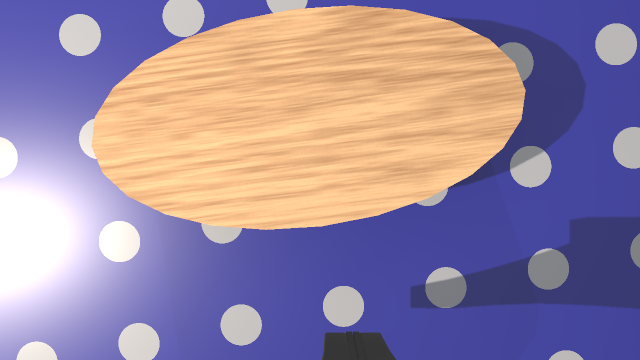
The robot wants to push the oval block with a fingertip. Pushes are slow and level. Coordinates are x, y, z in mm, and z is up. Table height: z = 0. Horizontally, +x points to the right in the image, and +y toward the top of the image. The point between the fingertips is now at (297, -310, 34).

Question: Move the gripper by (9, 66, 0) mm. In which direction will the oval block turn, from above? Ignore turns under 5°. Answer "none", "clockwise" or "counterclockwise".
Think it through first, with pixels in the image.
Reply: The push goes from (352, 343) to (382, 126).
In the image, it goes mostly up.
The center of mass is at (309, 125). Projected to the push's height, it's at (308, 121).
The push's line passes right of the center of mass.
Pushing up, right of the center of mass, turns it counterclockwise.
Answer: counterclockwise
